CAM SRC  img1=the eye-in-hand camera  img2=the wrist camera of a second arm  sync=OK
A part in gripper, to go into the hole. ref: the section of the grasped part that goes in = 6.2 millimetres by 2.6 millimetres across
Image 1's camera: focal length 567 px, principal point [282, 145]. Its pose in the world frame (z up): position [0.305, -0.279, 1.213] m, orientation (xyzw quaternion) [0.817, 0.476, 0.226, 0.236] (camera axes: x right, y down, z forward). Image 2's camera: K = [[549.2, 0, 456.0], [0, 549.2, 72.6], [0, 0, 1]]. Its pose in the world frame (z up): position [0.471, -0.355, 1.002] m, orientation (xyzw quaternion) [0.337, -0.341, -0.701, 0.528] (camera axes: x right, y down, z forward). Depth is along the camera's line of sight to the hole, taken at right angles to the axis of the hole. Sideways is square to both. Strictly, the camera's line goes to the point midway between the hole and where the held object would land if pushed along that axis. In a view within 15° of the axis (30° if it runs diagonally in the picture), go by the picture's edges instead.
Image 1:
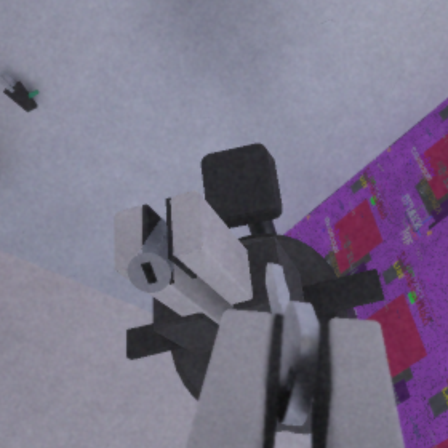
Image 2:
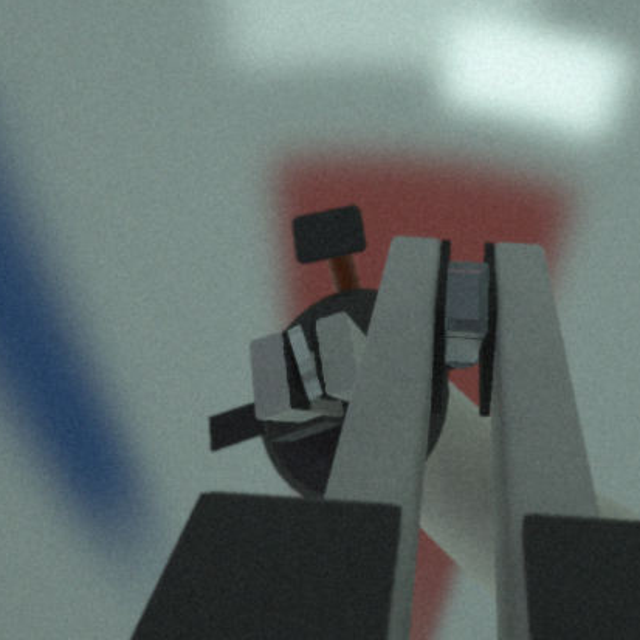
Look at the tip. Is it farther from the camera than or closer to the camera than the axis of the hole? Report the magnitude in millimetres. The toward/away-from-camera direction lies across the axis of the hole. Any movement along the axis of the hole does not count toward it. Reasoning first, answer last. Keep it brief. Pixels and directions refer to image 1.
Tip at [271, 266], hole at [149, 272]
Gap along the axis ≈ 9.3 mm
Pushed straight in, it lands at [274, 250]
Its miss has a component of 64.1 px closer to the camera
Scale that way ≈ 3.32 px/mm
Offset = 64.1 / 3.32 = 19.3 mm
Answer: 19.3 mm closer
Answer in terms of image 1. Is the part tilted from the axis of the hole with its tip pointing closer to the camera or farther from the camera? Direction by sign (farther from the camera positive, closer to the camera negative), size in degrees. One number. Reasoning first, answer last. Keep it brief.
Tip at [271, 266]
30 mm back along its center line: [287, 330]
If it were straight, that would be at [261, 337]
The difference has a component of 14.4 px closer to the camera
At about 4.39 px/mm, that's 14.4 / 4.39 = 3.3 mm
Its rear end leans asin(3.3 / 30) = 6° that way, so its tip points farther from the camera
Answer: 6
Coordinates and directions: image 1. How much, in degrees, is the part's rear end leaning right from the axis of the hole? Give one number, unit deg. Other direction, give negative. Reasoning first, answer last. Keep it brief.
Tip at [271, 266]
30 mm back along its center line: [287, 330]
If it were straight, that would be at [261, 337]
The difference has a component of 21.8 px right
At about 4.96 px/mm, that's 21.8 / 4.96 = 4.4 mm
Its rear end leans asin(4.4 / 30) = 8° that way, so its tip points left
Answer: 8
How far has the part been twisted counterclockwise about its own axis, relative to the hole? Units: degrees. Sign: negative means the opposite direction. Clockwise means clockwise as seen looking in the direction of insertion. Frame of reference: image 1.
-30
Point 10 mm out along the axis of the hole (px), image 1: [138, 291]
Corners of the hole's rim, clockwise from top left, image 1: [140, 263], [150, 261], [158, 281], [148, 284]
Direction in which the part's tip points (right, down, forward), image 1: [-0.12, -0.22, 0.97]
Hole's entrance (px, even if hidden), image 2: [461, 335]
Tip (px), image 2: [298, 344]
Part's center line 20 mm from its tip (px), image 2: [302, 354]
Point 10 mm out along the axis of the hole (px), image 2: [460, 341]
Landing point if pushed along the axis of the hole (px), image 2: [288, 338]
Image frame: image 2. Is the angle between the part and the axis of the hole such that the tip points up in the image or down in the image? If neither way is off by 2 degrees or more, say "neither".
neither
